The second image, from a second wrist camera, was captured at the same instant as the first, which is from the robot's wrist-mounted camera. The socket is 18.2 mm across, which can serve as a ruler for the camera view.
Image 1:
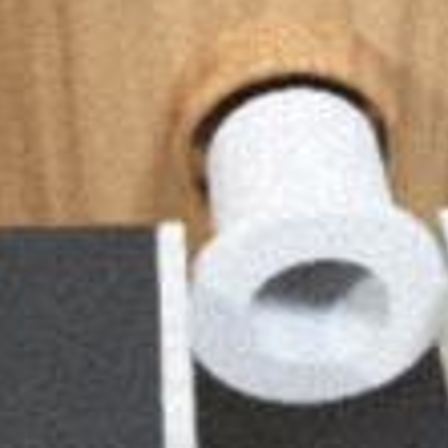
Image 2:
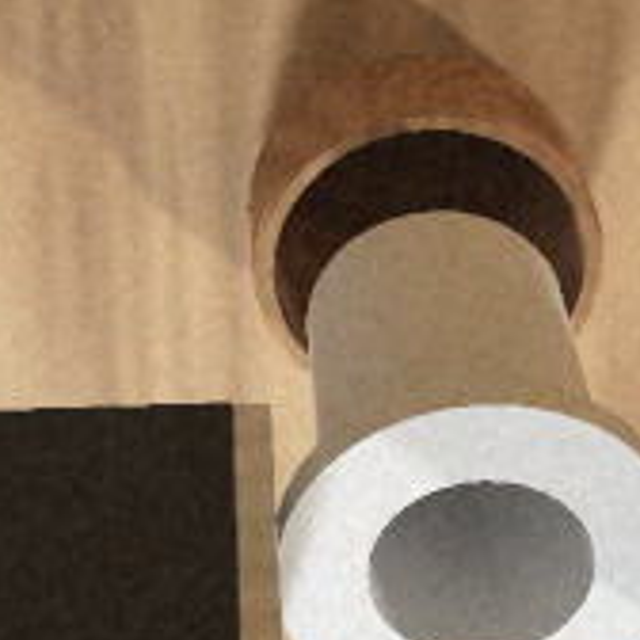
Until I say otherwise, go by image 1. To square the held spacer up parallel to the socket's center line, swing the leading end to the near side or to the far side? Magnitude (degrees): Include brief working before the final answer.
Leading end at [292, 160]
10 mm back along its center line: [305, 234]
If it were straight, that would be at [304, 240]
The difference has a component of 5.5 px to the near side
At about 8.79 px/mm, that's 5.5 / 8.79 = 0.6 mm
Its tail end leans asin(0.6 / 10) = 3° that way, so its leading end points to the far side
=> 3° to the near side
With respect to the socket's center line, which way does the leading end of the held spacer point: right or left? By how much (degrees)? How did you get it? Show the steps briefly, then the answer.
Leading end at [292, 160]
10 mm back along its center line: [305, 234]
If it were straight, that would be at [304, 240]
The difference has a component of 1.4 px right
At about 12.53 px/mm, that's 1.4 / 12.53 = 0.1 mm
Its tail end leans asin(0.1 / 10) = 1° that way, so its leading end points left
=> 1° left
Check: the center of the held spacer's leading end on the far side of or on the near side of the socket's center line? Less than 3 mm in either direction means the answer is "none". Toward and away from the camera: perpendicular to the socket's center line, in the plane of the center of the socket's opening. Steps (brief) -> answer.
Image 1: leading end at [292, 160], socket at [289, 154]
Image 2: leading end at [434, 319], socket at [429, 268]
Let g be the gap along the axis, d the offset away from image 1's camera, and s the offset to the right in image 1
s ≈ 0.2 mm
In image 1 it looks 0.6 mm out along the axis: 0.65 g + 0.76 d = 0.6
In image 2 it looks 2.8 mm out along the axis: 0.54 g - 0.84 d - 0.03 s = 2.8
Solving: g = 2.8 mm, d = -1.6 mm
=> none
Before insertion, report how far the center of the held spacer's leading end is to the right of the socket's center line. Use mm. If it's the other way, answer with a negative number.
0.2
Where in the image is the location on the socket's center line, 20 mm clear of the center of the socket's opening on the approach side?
[313, 320]
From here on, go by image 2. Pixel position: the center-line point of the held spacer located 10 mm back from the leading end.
[456, 439]
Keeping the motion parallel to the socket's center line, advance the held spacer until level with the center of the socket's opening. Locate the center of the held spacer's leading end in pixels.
[429, 292]
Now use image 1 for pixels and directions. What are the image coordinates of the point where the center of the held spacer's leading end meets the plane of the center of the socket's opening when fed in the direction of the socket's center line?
[289, 140]
